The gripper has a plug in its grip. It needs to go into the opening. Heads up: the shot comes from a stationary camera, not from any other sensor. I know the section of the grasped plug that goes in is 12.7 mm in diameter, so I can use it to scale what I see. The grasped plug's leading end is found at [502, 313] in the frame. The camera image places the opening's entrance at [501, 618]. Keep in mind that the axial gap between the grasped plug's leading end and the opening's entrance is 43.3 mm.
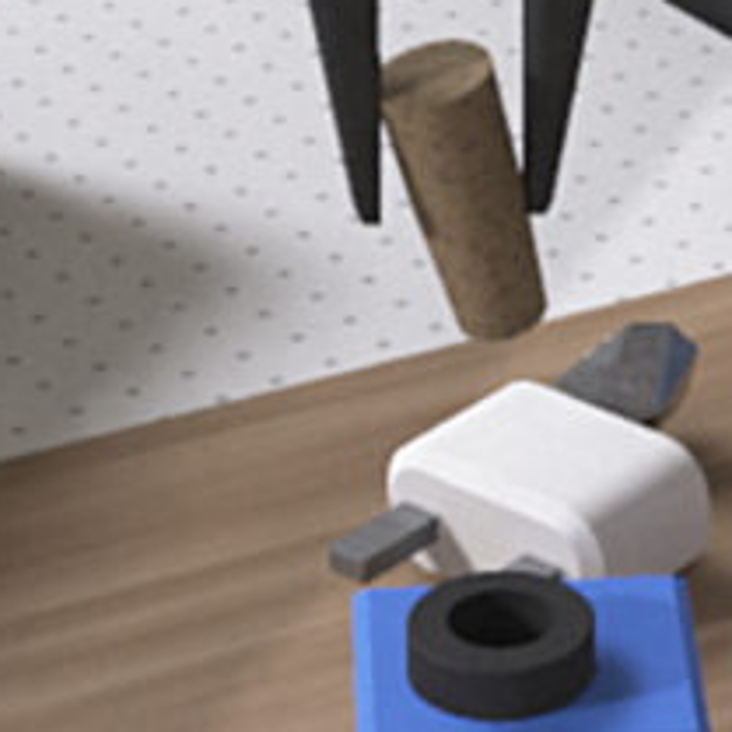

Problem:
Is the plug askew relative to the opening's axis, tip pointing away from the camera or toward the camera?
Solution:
Away
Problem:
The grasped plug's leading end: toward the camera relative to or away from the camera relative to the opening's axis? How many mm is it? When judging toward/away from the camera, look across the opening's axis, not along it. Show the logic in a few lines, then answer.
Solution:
Tip at [502, 313], opening at [501, 618]
Gap along the axis ≈ 43.3 mm
Pushed straight in, it lands at [506, 635]
Its miss has a component of 17.1 px toward the camera
Scale that way ≈ 4.61 px/mm
Offset = 17.1 / 4.61 = 3.7 mm
Answer: 3.7 mm toward
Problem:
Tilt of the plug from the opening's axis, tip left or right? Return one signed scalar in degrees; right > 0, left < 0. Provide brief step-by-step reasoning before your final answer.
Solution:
Tip at [502, 313]
30 mm back along its center line: [438, 94]
If it were straight, that would be at [499, 74]
The difference has a component of 61.6 px left
At about 9.21 px/mm, that's 61.6 / 9.21 = 6.7 mm
Its top leans asin(6.7 / 30) = 13° that way, so its tip points right
Answer: 13
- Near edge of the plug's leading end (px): [504, 340]
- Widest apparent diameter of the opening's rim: 110 px
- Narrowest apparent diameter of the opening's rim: 59 px
